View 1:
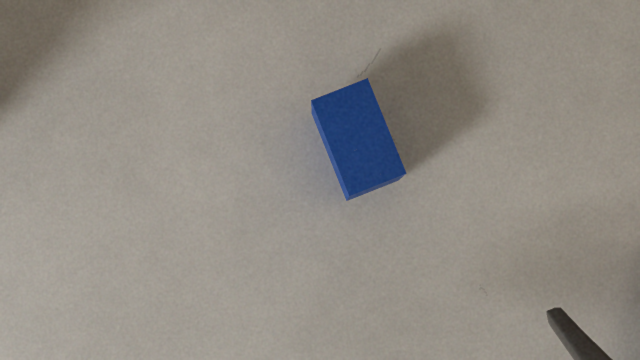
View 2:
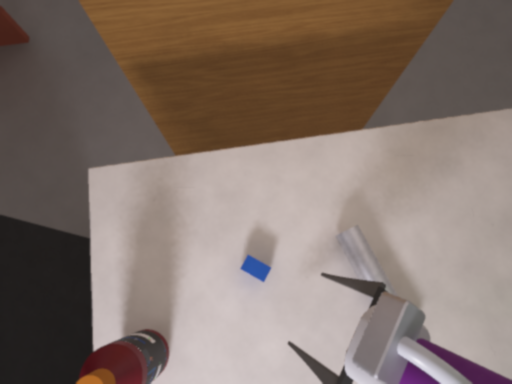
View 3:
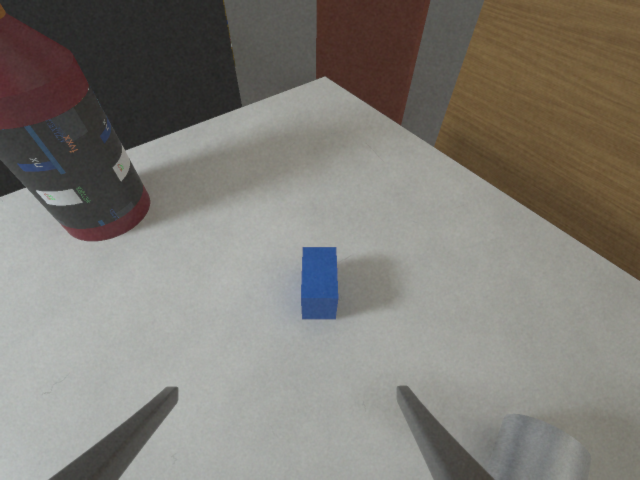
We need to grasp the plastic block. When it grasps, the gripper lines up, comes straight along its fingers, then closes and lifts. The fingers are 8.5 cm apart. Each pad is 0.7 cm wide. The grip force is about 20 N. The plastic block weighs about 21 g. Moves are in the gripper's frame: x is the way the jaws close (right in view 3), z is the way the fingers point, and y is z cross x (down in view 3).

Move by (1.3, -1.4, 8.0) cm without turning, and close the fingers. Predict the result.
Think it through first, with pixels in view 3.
Open fingertips: (251, 308) and (387, 308)
Their height above the table: 0.9 cm
Way in: clear.
The fingers overlap it by 1.0 cm from their tips.
Width at the pads: 2.1 cm
Once gripped, the pads press on it head-on.
Weight: about 21 g
Center of mass: (319, 283)
The pads can hold that.
Answer: It's held firmly, and lifts cleanly.
